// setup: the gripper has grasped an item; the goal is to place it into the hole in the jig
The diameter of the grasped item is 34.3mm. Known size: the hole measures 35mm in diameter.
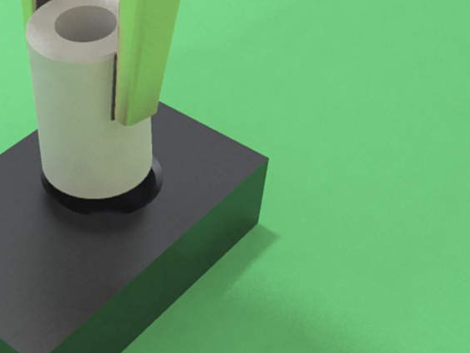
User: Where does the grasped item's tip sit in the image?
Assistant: [96, 159]

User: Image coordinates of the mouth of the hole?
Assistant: [101, 174]

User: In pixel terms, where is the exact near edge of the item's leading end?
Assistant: [95, 198]

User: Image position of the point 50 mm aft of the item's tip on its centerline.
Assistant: [86, 28]

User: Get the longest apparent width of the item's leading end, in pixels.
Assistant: 110 px

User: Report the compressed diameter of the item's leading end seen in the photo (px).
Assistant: 75 px

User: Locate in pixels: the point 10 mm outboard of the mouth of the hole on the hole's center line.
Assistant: [102, 149]

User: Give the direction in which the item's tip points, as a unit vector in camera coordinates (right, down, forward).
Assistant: [0.09, 0.80, 0.60]

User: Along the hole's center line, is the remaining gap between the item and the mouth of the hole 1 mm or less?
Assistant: No

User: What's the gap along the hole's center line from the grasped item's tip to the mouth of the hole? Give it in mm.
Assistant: 8.4 mm

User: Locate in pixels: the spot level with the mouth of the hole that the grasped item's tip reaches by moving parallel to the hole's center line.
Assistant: [96, 179]

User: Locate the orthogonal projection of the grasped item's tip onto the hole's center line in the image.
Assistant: [102, 153]

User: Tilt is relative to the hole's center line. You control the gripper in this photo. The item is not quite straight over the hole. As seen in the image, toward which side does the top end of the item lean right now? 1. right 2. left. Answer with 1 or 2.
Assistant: 2

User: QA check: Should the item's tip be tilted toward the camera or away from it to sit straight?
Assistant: The tip should be tilted 2° toward the camera.

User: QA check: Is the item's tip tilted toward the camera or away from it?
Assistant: The tip is tilted 2° away from the camera.

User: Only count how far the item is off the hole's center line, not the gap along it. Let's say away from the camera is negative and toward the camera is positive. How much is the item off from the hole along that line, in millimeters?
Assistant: +2.7 mm

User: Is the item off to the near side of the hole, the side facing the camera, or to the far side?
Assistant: near
